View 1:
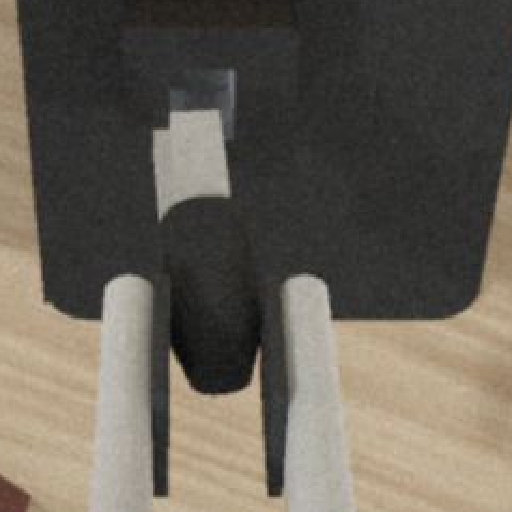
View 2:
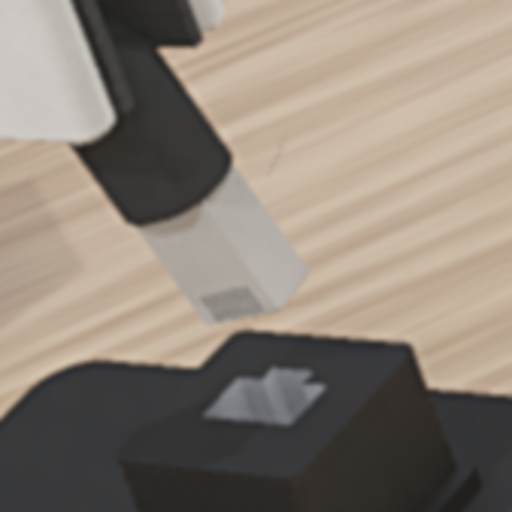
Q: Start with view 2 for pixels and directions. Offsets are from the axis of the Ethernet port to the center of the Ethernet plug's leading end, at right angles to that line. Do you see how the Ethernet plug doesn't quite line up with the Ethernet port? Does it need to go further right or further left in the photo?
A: It needs to go further left.
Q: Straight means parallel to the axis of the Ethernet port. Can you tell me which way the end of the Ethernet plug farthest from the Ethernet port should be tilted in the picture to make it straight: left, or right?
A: Right
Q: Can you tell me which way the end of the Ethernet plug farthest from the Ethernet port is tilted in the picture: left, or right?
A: Left
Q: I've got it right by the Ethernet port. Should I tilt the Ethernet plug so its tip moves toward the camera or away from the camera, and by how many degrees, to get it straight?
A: Tip away from the camera, 7°
